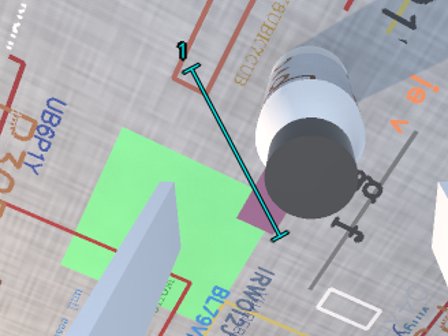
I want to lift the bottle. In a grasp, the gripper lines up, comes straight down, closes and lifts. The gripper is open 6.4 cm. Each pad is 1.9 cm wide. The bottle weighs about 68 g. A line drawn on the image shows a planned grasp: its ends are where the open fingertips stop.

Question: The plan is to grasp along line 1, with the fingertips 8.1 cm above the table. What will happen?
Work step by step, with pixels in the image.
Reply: Open fingertips: (191, 68) and (279, 236)
Way in: clear.
The fingers overlap it by 1.0 cm from their tips.
They only catch its edge, so the first finger pushes it aside.
Answer: A finger catches its edge, and pushes it aside.
